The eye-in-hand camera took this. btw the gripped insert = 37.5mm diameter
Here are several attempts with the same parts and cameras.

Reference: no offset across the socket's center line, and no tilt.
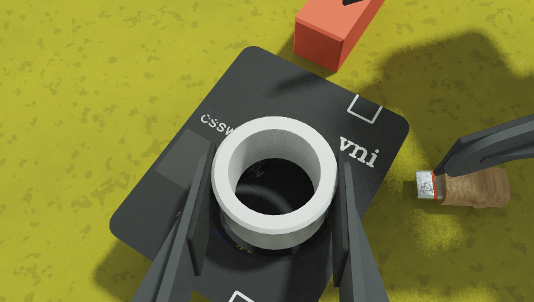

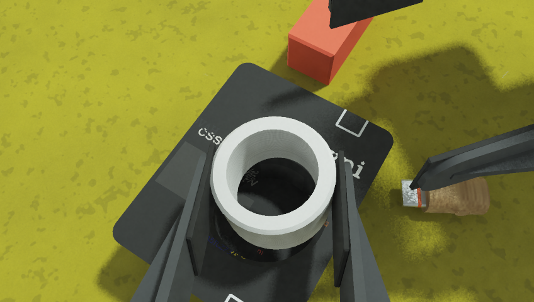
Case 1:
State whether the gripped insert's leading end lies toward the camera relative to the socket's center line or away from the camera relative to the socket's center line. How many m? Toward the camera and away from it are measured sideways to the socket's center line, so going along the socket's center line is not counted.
0.000 m
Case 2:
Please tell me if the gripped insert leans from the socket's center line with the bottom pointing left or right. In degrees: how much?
4° right
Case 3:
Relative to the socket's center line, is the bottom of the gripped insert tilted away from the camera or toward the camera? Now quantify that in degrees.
1° away
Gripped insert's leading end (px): x=276, y=194
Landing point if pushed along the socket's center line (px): x=276, y=204
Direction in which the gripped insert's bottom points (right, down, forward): [0.08, 0.41, 0.91]
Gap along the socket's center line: 0.012 m

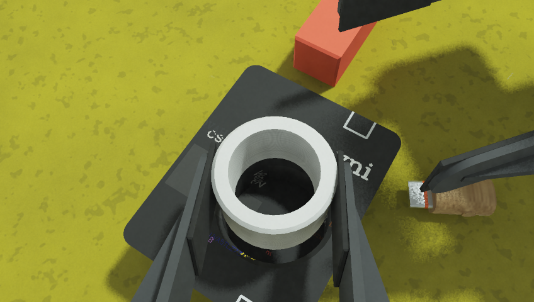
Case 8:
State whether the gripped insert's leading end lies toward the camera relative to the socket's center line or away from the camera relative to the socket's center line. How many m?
0.000 m
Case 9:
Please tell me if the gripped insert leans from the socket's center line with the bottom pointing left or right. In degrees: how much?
0°
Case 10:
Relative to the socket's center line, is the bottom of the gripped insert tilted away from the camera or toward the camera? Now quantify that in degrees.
0°
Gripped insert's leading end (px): x=274, y=194
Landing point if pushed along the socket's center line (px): x=274, y=205
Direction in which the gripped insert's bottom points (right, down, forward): [0.02, 0.42, 0.91]
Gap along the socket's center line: 0.013 m
